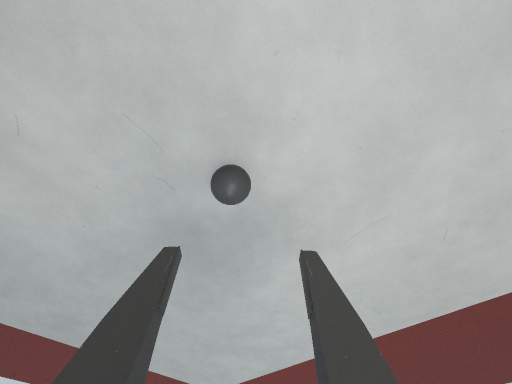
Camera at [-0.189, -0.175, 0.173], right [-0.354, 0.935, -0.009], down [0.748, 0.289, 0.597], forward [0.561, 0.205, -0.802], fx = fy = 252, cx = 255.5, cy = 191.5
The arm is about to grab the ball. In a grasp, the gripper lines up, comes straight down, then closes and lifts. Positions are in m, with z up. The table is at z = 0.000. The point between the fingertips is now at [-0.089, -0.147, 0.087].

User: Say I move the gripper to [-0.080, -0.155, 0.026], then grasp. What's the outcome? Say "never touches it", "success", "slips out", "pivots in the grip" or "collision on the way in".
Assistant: slips out
